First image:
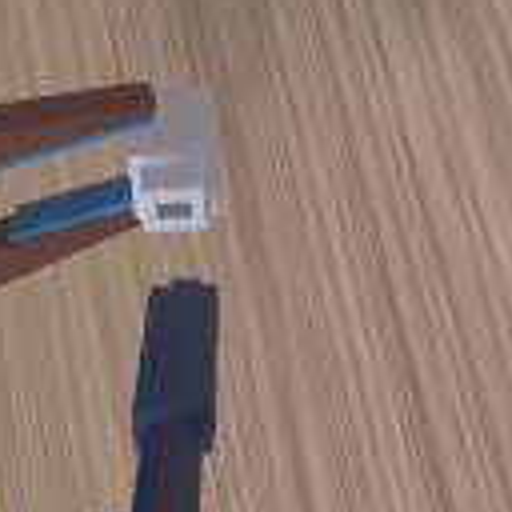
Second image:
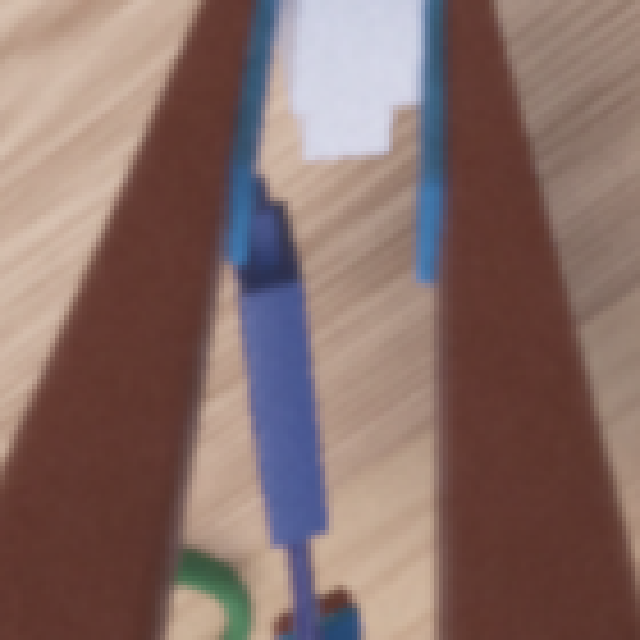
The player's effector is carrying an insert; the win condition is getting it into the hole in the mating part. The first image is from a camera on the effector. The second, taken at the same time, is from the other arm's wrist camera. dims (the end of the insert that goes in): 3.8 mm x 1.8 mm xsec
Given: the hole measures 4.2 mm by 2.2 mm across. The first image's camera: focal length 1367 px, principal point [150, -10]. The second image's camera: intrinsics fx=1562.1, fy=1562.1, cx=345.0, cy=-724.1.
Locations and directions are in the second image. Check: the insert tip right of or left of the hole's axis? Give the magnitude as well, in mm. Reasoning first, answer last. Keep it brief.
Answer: Tip at [258, 194], hole at [335, 116]
Gap along the axis ≈ 7.9 mm
Pushed straight in, it lands at [263, 111]
Its miss has a component of 72.3 px left
Scale that way ≈ 13.02 px/mm
Offset = 72.3 / 13.02 = 5.6 mm
=> 5.6 mm left
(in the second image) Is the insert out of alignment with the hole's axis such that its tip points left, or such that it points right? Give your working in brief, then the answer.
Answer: Tip at [258, 194]
30 mm back along its center line: [291, 485]
If it were straight, that would be at [240, 486]
The difference has a component of 50.2 px right
At about 12.03 px/mm, that's 50.2 / 12.03 = 4.2 mm
Its rear end leans asin(4.2 / 30) = 8° that way, so its tip points left
=> Left
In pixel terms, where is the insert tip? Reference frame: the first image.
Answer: [186, 284]
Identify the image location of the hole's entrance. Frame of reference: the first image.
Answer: [174, 211]
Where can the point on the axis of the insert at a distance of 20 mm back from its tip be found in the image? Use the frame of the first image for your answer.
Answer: [178, 372]
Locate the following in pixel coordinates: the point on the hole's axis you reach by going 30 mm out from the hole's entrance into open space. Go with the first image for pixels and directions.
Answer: [168, 367]
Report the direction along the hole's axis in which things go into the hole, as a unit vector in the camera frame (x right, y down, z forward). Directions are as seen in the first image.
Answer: [0.04, -0.40, 0.92]
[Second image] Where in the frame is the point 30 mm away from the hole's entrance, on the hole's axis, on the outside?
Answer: [312, 419]
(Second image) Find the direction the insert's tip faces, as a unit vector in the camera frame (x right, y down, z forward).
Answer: [-0.08, -0.96, -0.26]
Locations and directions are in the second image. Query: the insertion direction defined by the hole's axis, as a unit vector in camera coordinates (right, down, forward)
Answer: [0.06, -0.96, -0.26]
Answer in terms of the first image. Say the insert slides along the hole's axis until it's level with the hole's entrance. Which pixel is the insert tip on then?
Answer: [187, 247]
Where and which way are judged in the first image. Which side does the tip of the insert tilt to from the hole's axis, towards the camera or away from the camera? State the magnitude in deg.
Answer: 8° away
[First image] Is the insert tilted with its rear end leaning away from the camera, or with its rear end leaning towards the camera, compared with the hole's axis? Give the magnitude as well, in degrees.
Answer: 8° towards
